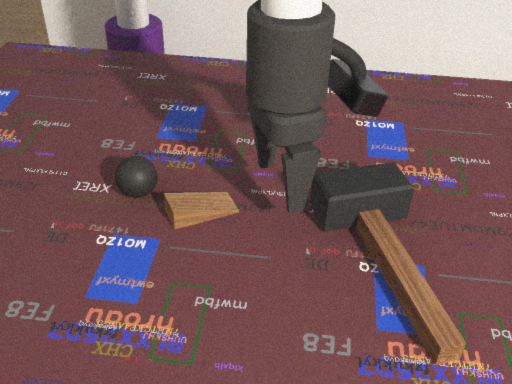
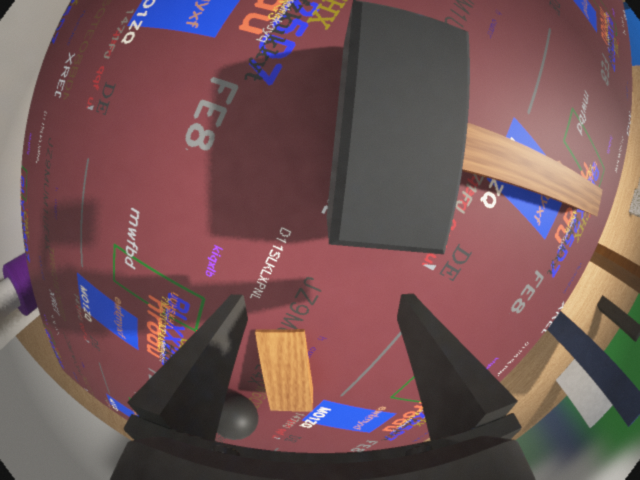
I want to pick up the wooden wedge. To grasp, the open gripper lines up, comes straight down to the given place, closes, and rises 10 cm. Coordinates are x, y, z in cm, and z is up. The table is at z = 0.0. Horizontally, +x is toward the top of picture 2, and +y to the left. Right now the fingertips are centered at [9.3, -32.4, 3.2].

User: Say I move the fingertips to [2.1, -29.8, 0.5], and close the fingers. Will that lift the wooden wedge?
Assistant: Yes

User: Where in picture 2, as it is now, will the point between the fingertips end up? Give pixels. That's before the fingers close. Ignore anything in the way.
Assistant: [283, 365]
